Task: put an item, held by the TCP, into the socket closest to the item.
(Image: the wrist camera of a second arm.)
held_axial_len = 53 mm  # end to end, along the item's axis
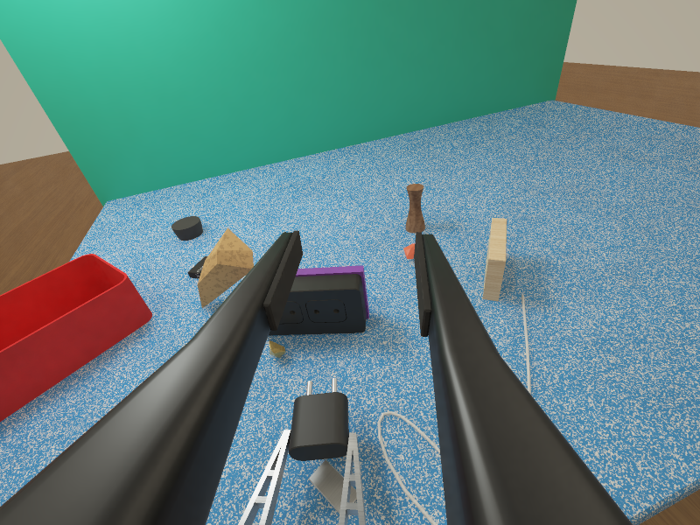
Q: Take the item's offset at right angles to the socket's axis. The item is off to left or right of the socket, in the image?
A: Right
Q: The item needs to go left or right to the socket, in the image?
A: Left
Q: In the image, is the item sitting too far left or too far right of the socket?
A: Right
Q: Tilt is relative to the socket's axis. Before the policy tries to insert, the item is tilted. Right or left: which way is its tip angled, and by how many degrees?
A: Left, 6 degrees
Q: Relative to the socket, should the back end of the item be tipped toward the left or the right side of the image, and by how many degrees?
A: Toward the left side, 6 degrees
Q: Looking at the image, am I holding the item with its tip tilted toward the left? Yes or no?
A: Yes
